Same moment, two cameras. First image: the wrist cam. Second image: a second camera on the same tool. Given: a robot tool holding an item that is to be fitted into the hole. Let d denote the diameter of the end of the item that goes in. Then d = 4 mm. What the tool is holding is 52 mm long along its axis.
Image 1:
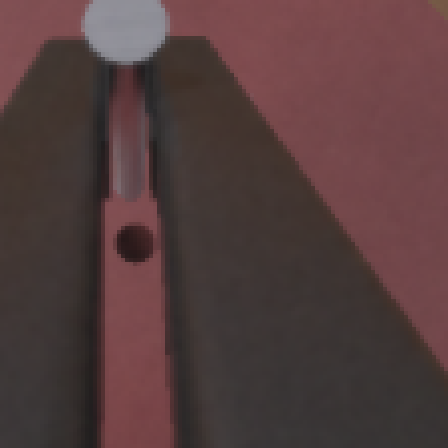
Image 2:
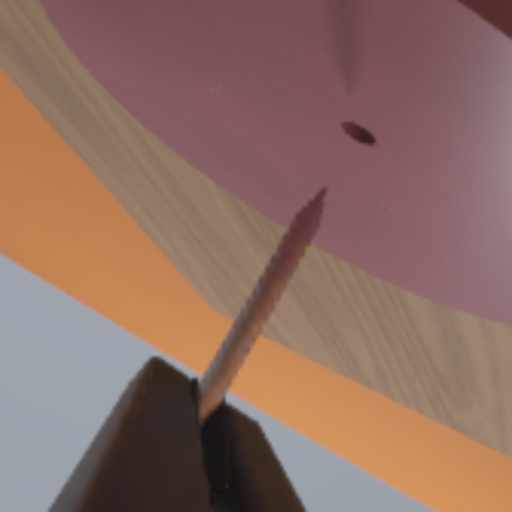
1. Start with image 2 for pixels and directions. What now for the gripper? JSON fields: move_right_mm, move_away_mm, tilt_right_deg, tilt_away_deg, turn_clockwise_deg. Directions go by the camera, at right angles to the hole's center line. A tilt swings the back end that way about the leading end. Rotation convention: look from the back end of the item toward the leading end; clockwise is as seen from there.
{"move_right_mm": 0.2, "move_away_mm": -2.0, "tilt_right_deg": -1, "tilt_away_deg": 5, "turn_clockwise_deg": 0}
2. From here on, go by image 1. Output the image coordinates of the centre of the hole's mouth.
[135, 243]
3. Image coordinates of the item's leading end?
[130, 200]
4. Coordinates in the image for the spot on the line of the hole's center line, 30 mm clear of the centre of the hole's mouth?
[131, 139]
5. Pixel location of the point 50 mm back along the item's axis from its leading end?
[125, 30]
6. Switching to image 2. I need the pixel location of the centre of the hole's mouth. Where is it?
[358, 133]
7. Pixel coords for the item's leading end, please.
[325, 188]
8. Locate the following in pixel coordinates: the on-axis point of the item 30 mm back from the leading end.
[226, 363]
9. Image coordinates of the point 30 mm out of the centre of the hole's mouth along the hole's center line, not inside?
[256, 306]
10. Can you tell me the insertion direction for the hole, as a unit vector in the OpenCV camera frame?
[0.53, -0.82, 0.21]
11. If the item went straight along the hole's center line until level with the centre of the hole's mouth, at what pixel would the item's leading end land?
[355, 137]
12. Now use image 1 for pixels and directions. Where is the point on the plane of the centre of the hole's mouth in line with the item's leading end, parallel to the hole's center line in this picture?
[131, 230]
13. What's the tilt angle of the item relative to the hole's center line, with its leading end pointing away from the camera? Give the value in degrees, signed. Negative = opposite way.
6
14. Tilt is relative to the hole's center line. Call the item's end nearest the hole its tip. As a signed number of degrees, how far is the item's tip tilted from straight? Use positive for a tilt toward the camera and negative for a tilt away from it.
-6°
